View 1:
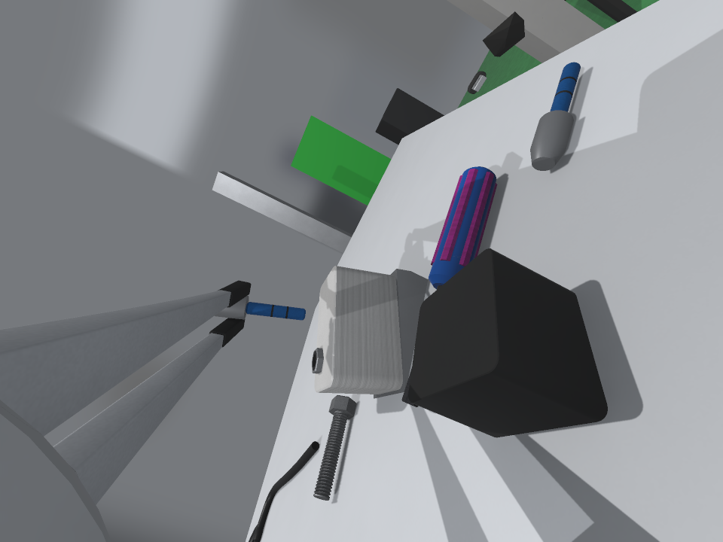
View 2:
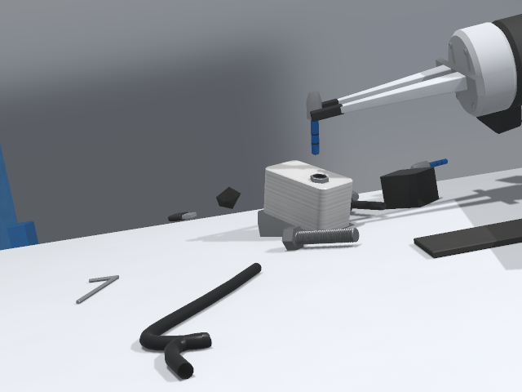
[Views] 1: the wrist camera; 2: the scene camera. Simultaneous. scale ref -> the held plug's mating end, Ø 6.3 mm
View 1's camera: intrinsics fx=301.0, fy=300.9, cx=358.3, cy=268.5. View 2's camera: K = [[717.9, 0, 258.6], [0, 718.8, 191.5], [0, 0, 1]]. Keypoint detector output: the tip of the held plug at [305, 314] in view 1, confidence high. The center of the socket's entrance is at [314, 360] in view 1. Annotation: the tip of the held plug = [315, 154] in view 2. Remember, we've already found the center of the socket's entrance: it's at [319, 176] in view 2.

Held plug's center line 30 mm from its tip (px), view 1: [246, 307]
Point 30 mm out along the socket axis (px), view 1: [258, 357]
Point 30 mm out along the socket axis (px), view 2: [322, 138]
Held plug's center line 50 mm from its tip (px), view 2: [313, 92]
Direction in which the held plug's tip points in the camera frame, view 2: [0.06, 0.93, 0.37]
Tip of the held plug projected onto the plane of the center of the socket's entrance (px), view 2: [314, 165]
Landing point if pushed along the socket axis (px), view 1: [323, 316]
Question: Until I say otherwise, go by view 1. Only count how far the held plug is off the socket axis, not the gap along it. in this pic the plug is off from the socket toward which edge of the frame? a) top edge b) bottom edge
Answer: a
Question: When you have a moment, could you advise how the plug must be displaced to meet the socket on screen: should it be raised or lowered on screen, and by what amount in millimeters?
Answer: Lowered, 24 mm
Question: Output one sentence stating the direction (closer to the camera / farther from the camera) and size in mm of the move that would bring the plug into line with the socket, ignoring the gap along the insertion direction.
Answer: Move it 10 mm farther from the camera.
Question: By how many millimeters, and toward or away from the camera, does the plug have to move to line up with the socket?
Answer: 10 mm away from the camera.
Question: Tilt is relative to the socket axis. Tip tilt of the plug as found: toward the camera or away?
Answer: As found, the tip is tilted 5° toward the camera.
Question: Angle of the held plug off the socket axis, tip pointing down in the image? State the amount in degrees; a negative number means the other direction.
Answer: 1
